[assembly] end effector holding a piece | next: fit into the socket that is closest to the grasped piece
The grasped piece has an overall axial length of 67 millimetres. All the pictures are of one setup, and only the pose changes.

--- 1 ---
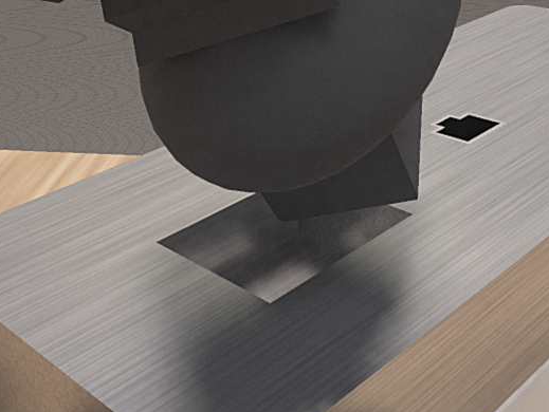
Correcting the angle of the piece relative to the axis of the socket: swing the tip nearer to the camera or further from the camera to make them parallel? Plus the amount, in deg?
nearer, 23 degrees
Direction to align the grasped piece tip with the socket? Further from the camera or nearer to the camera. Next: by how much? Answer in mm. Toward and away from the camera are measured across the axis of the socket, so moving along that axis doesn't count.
nearer, 10.0 mm
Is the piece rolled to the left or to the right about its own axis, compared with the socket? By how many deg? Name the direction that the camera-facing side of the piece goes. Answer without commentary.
right, 30 degrees
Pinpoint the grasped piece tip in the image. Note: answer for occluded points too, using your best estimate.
(356, 137)
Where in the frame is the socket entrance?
(286, 227)
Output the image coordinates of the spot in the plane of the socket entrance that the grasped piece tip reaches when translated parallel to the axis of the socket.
(352, 199)

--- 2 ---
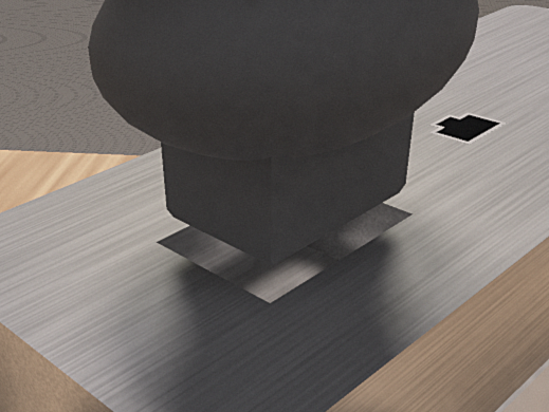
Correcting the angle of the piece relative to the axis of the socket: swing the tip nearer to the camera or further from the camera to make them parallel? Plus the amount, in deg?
0 degrees
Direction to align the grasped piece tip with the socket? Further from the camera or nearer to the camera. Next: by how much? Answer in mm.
further, 0.2 mm
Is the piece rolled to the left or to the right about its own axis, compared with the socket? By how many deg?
0 degrees
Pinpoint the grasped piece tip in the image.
(288, 205)
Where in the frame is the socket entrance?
(286, 227)
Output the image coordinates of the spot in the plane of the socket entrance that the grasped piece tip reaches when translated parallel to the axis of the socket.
(288, 228)

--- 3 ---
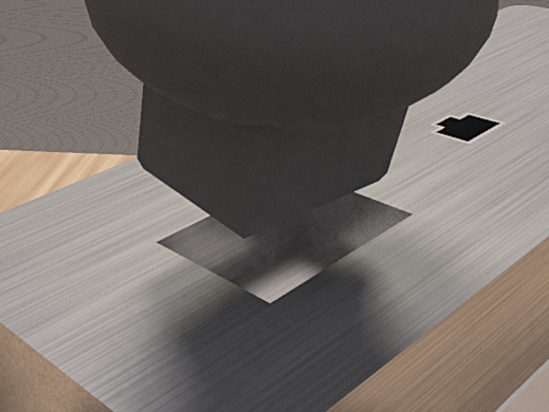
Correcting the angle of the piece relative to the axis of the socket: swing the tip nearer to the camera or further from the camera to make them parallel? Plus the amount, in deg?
nearer, 3 degrees
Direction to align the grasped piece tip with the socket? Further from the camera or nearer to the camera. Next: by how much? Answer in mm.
further, 3.3 mm
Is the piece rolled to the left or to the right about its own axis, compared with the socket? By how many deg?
0 degrees
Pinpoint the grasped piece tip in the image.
(265, 175)
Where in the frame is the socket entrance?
(286, 227)
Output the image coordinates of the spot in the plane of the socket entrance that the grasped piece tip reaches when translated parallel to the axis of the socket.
(265, 238)

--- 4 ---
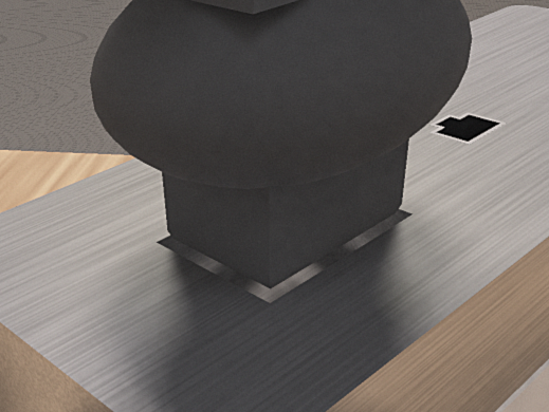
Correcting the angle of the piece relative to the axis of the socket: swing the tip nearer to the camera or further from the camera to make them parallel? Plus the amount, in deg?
0 degrees
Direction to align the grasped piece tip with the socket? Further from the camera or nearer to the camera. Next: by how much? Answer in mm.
0.0 mm
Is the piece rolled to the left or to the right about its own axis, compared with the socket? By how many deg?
0 degrees
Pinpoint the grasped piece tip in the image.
(286, 226)
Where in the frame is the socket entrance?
(286, 227)
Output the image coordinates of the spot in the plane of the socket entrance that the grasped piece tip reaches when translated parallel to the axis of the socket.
(286, 227)

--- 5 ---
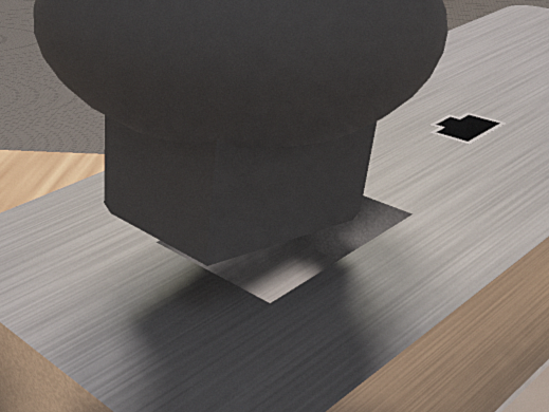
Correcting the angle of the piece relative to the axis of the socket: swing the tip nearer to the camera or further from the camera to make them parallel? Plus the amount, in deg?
further, 7 degrees
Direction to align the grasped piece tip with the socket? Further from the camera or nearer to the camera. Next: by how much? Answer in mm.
further, 7.7 mm
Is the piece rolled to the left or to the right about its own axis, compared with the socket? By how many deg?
left, 1 degree
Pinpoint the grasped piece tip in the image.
(235, 216)
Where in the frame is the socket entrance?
(286, 227)
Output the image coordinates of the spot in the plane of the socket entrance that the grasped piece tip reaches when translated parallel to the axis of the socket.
(236, 254)

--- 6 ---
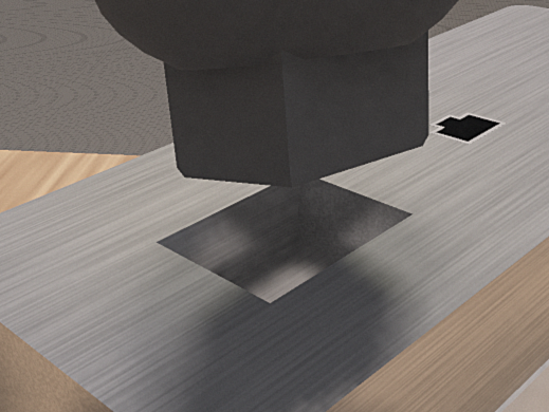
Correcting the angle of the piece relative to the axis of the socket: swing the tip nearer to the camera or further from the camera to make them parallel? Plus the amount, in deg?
further, 15 degrees
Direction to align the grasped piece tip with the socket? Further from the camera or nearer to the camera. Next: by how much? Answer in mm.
further, 2.3 mm
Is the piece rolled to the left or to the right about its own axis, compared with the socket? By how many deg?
right, 1 degree
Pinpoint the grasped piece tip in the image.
(305, 161)
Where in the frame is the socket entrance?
(286, 227)
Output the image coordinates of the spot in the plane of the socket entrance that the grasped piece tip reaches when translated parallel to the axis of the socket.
(304, 235)

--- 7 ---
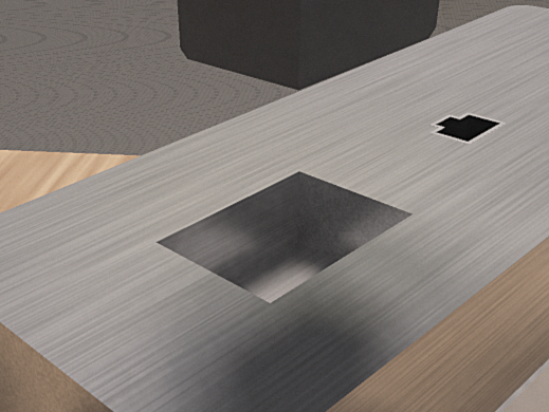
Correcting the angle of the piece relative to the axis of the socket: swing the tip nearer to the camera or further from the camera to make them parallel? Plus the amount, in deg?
further, 1 degree
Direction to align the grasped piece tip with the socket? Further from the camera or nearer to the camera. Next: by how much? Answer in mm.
nearer, 5.9 mm
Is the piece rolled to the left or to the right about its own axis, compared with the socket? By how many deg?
right, 1 degree
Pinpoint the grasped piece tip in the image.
(310, 48)
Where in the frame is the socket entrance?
(286, 227)
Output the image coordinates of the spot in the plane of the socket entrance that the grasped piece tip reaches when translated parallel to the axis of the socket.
(306, 210)

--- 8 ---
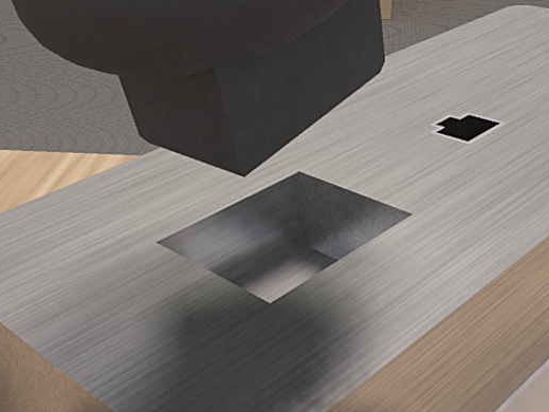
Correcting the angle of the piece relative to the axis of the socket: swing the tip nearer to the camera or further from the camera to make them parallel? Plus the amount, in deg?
nearer, 8 degrees
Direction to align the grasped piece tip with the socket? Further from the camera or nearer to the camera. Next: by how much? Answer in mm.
nearer, 3.7 mm
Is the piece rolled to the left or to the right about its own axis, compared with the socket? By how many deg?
0 degrees
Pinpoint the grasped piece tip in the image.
(263, 108)
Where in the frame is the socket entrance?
(286, 227)
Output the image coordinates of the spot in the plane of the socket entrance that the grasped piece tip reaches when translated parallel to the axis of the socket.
(264, 216)
